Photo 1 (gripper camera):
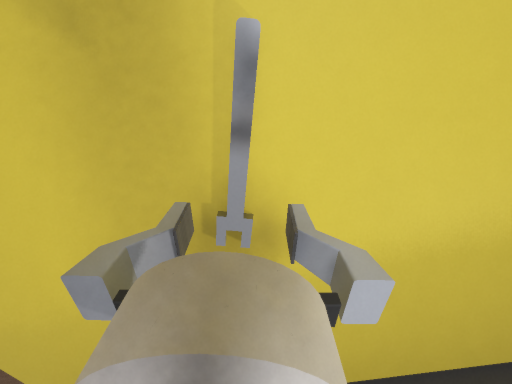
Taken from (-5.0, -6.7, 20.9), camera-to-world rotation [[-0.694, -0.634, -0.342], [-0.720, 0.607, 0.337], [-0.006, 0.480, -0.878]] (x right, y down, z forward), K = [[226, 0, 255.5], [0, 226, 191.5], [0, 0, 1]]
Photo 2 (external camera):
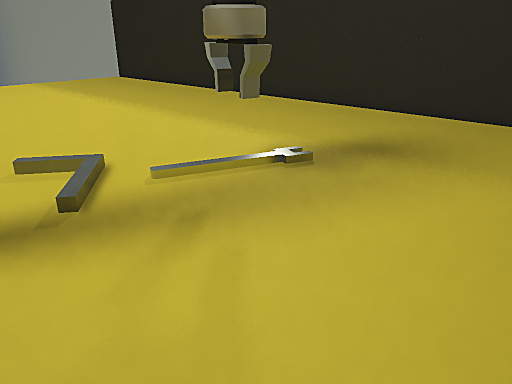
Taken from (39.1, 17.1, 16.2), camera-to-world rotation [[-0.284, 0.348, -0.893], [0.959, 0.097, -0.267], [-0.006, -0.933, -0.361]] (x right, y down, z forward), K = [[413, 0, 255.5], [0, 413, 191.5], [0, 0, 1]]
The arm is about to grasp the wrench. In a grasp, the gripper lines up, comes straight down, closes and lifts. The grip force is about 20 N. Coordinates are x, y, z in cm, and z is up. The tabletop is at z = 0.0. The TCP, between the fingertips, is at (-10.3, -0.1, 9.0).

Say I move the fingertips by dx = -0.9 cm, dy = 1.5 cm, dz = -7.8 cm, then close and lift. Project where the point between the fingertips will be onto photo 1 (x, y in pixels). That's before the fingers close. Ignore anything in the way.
(241, 185)

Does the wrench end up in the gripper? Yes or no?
No

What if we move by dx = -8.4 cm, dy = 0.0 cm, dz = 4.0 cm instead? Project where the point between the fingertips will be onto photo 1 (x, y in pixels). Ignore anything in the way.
(334, 336)

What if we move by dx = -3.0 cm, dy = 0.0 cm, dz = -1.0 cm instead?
(270, 234)

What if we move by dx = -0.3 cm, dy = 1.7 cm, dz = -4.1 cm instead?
(231, 202)

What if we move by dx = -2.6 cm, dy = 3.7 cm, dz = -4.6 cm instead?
(235, 228)
